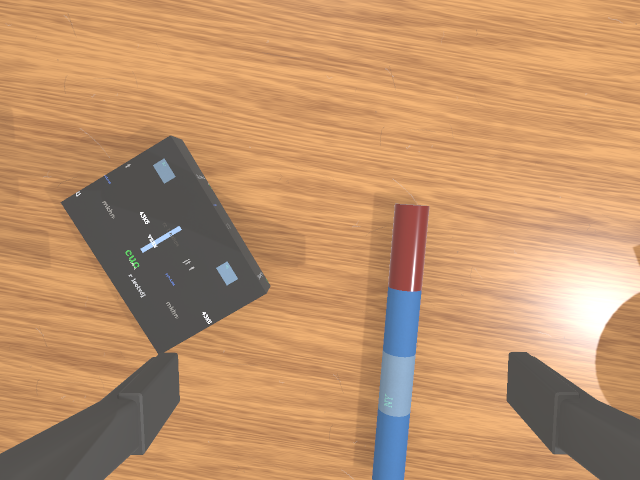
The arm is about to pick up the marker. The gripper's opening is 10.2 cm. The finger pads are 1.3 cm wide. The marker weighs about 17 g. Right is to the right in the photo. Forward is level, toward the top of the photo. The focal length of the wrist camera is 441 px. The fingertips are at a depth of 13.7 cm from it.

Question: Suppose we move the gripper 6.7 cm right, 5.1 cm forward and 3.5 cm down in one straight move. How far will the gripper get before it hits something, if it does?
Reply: All the way
